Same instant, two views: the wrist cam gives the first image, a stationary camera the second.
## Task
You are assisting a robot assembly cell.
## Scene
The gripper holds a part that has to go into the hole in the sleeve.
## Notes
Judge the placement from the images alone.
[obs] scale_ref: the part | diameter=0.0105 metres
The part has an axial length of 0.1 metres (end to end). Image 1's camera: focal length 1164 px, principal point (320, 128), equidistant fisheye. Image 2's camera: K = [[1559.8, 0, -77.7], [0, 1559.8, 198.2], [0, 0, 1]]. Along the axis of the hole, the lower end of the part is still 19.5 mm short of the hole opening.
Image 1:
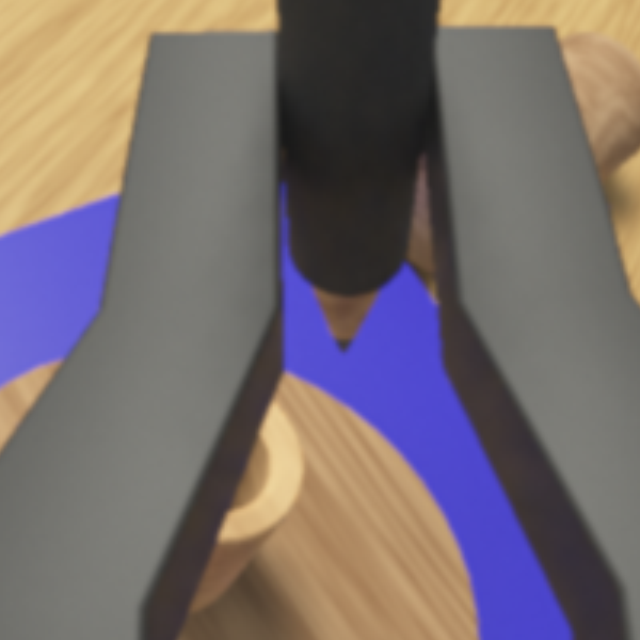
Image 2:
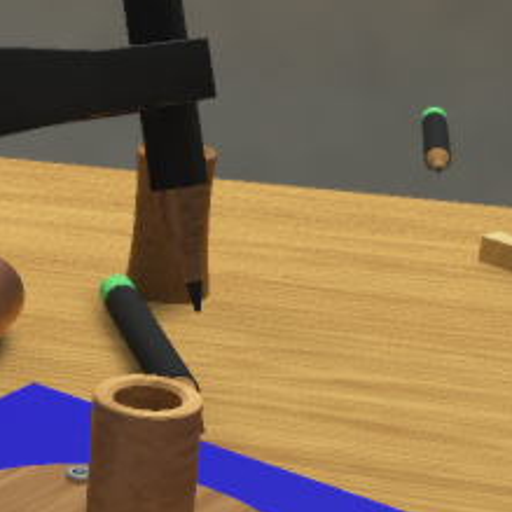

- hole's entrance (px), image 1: (217, 455)
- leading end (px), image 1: (343, 348)
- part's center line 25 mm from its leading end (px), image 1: (348, 230)
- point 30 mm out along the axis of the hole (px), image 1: (292, 328)
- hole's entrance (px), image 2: (147, 394)
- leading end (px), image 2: (198, 312)
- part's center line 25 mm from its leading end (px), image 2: (178, 175)
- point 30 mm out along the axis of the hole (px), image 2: (158, 243)
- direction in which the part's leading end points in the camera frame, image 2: [0.15, 0.99, 0.01]
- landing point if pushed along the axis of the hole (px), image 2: (190, 411)
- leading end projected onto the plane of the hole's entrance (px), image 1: (290, 426)

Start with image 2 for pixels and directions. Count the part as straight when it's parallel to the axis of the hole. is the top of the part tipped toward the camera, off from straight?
no

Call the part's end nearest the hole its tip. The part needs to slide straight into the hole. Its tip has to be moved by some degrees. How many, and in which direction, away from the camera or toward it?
14 degrees, away from the camera.

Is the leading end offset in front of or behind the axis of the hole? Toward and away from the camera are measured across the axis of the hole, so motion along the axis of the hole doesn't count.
in front

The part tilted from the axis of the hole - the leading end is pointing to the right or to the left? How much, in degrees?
12° right

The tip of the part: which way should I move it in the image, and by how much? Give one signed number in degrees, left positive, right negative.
12°

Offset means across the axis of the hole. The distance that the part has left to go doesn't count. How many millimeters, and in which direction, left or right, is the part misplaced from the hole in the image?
8.0 mm, right

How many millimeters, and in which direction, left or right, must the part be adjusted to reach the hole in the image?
8.0 mm, left
